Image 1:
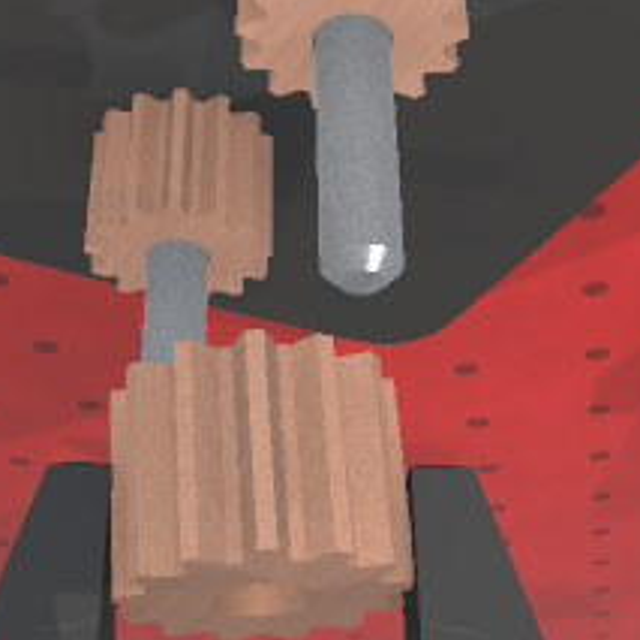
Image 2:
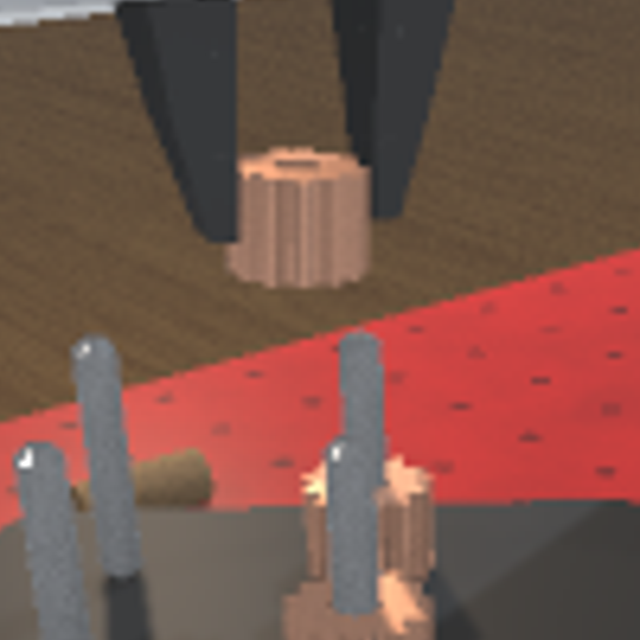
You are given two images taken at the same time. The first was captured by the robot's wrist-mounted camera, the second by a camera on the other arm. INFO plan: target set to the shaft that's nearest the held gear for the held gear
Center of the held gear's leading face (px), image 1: (252, 397)
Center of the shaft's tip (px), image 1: (362, 282)
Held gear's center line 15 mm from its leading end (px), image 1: (261, 553)
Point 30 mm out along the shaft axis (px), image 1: (371, 577)
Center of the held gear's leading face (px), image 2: (297, 268)
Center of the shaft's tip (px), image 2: (359, 334)
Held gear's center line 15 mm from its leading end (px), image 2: (296, 187)
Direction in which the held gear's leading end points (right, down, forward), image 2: [-0.05, 0.89, 0.45]
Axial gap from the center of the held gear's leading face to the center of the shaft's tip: 13.8 mm
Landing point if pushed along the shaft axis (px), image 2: (302, 339)
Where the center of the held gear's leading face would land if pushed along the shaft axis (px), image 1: (253, 267)
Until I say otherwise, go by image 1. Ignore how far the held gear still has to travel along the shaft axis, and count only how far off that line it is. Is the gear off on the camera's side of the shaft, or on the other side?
the camera's side
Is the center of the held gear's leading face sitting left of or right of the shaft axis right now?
Left
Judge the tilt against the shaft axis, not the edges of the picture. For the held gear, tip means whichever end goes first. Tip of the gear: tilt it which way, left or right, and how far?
4° to the right
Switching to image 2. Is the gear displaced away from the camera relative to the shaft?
No
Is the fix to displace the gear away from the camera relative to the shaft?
Yes
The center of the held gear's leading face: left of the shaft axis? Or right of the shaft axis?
Left
